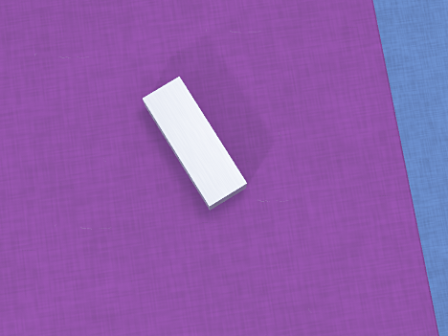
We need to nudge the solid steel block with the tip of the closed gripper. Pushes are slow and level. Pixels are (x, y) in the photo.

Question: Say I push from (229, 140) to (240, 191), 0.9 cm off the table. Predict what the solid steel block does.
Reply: It slides, and turns clockwise by about 10° (seen from above).
